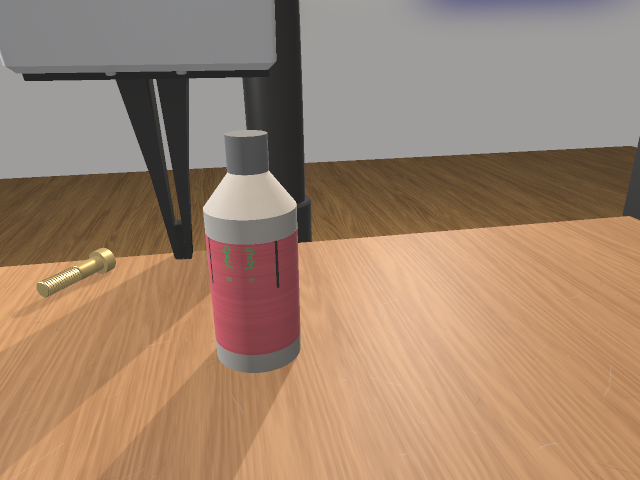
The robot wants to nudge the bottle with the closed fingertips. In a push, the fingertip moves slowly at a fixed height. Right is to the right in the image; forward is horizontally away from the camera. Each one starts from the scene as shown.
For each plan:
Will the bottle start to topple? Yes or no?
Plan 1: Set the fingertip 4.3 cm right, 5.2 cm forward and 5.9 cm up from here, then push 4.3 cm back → Yes
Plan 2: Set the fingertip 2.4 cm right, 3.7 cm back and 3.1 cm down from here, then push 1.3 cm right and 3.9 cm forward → No
